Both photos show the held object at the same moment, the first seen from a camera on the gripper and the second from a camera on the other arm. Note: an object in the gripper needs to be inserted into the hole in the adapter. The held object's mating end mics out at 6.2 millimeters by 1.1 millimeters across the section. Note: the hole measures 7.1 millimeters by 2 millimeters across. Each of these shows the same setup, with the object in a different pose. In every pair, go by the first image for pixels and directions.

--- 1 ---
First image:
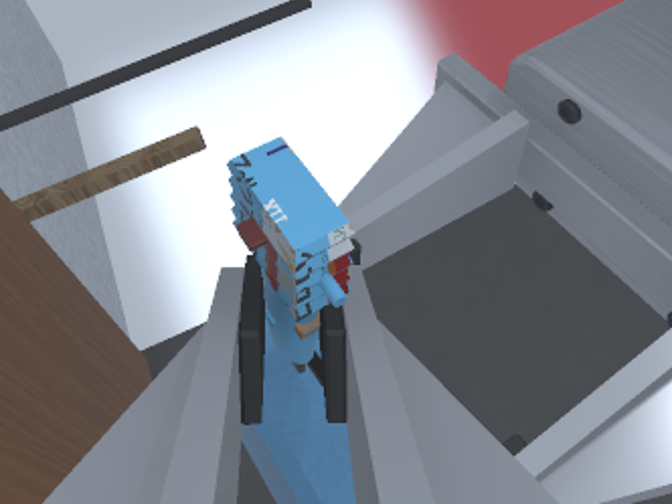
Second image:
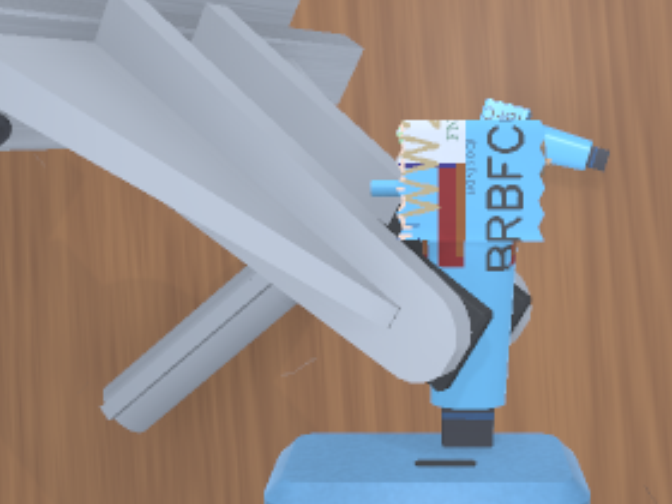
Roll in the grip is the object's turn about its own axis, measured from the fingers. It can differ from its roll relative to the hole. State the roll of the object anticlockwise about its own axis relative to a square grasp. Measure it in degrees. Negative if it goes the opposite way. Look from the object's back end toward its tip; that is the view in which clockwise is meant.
30
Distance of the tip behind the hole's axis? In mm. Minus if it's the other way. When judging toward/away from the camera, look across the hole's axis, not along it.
1
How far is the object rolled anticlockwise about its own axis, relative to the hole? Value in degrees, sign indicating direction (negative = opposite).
-2

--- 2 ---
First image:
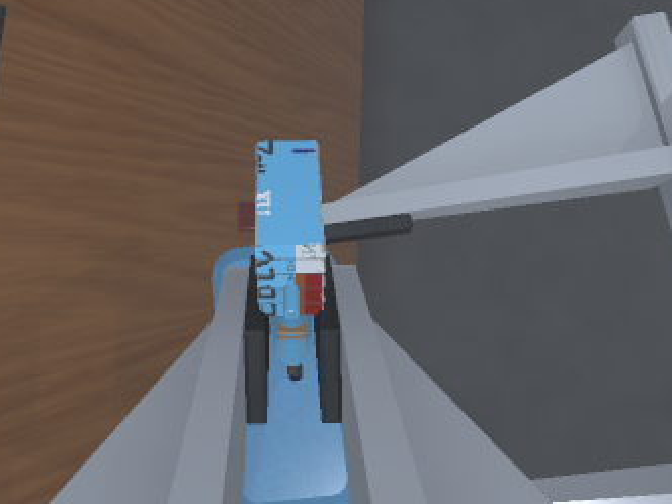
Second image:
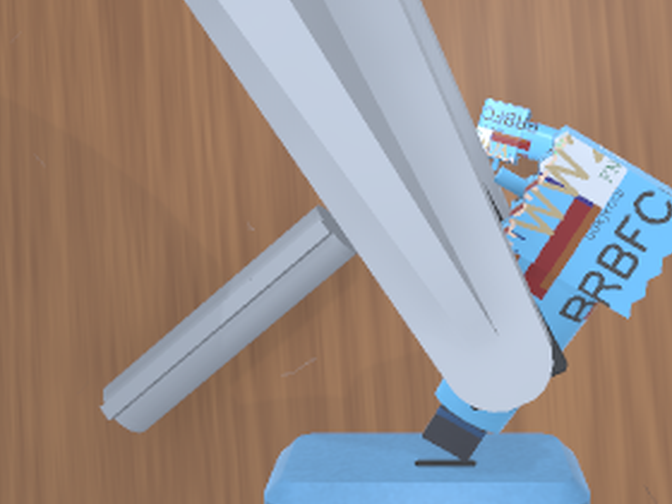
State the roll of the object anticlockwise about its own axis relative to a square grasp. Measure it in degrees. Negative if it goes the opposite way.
0
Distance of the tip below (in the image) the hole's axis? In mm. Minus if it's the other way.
0
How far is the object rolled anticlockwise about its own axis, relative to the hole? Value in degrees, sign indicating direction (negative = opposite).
-4

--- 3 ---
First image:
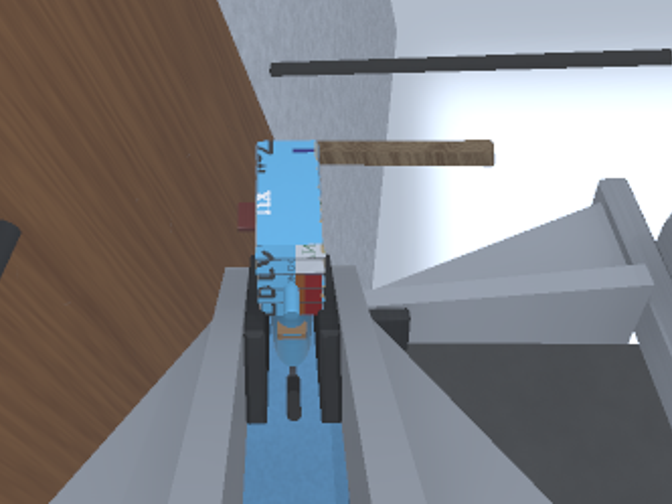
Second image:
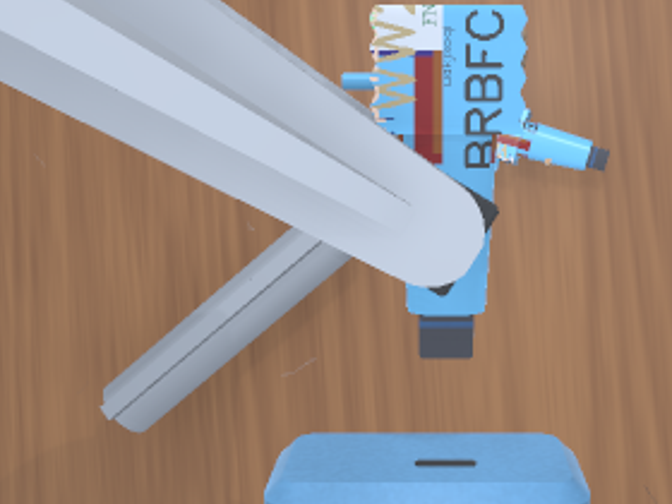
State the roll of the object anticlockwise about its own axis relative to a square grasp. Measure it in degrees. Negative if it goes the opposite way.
0
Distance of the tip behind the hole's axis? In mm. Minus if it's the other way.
0
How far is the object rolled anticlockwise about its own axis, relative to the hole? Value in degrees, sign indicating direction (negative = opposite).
0

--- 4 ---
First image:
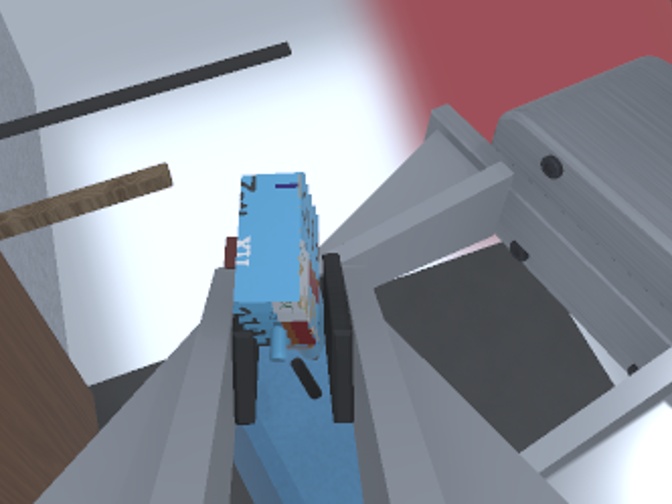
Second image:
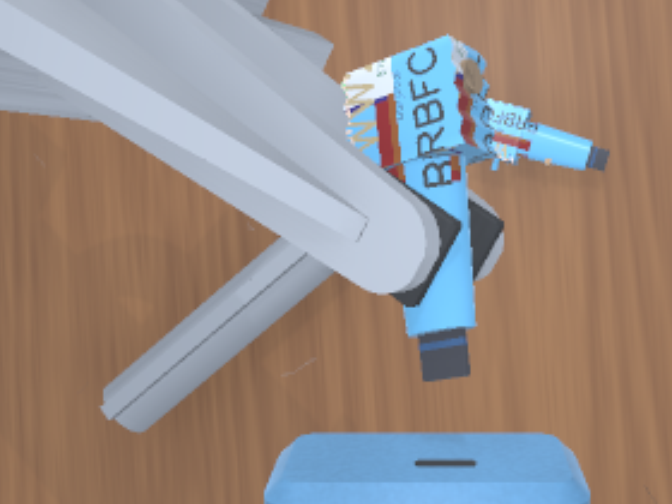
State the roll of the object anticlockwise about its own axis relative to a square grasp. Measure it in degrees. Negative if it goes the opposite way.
-3
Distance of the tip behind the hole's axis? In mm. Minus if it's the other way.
0
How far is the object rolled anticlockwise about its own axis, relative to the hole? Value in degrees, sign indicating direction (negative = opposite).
-32

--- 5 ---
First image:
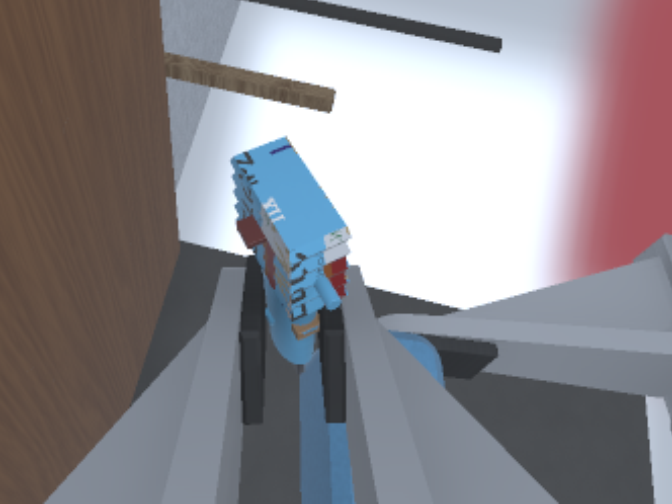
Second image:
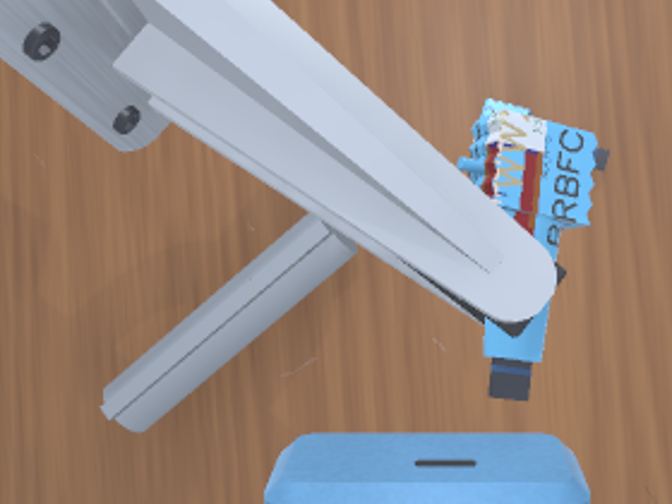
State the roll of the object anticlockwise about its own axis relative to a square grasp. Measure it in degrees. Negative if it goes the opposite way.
26
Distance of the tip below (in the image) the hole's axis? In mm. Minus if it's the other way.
-9
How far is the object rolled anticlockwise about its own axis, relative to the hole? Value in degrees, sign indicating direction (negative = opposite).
26
